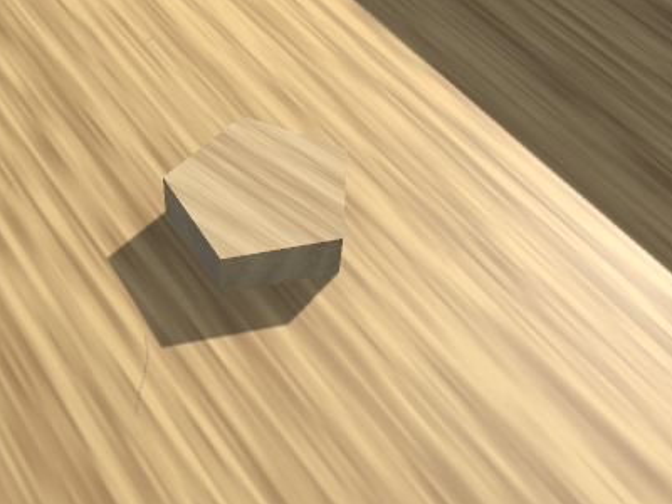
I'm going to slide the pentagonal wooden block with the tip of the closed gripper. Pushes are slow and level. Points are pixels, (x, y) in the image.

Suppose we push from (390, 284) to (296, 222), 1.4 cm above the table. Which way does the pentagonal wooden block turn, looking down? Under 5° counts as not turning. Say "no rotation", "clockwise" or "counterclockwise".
no rotation

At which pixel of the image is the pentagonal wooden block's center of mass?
(263, 202)
